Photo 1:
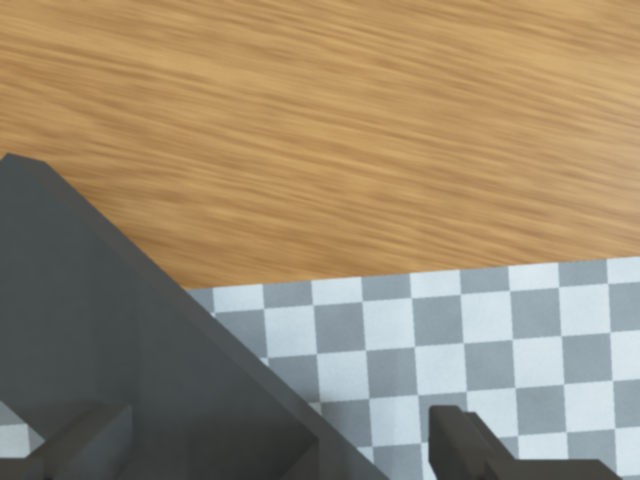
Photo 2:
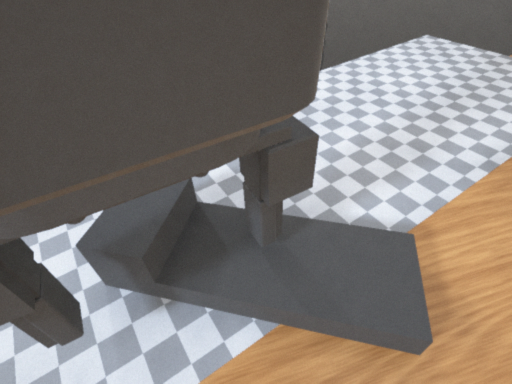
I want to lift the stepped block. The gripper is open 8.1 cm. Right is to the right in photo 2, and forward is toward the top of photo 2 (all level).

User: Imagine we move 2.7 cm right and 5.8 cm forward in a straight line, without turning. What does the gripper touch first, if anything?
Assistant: The stepped block
